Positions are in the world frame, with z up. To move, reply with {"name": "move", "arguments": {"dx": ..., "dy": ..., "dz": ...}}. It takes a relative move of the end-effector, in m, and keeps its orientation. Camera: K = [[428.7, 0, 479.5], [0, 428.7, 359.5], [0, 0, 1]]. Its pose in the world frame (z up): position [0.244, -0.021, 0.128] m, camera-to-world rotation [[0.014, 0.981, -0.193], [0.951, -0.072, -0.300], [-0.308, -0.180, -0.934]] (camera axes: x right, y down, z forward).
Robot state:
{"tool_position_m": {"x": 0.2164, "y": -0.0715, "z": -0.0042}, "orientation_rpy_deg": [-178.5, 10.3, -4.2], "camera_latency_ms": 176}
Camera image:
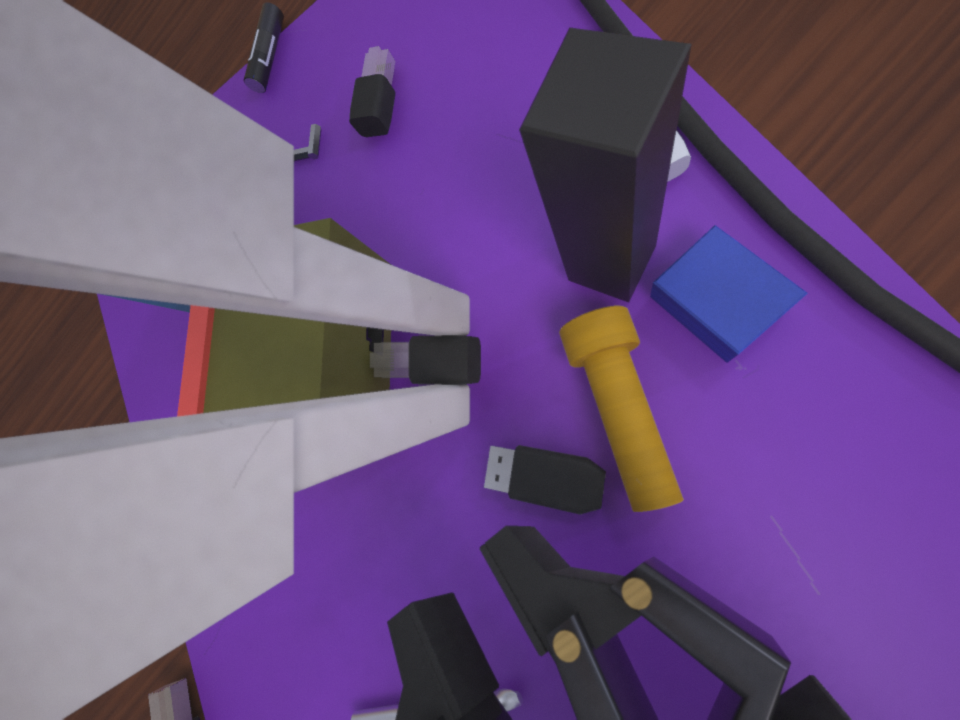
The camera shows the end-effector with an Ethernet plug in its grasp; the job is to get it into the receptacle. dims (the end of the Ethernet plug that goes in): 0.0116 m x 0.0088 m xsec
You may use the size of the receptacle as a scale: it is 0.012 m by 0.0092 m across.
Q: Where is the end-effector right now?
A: {"x": 0.2164, "y": -0.0715, "z": -0.0042}
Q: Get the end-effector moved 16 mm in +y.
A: {"name": "move", "arguments": {"dx": 0.0000, "dy": 0.0160, "dz": 0.0000}}
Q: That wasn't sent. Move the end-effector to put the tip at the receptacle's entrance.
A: {"name": "move", "arguments": {"dx": -0.0098, "dy": -0.0018, "dz": -0.0011}}
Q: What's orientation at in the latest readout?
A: [-178.5, 10.3, -4.2]
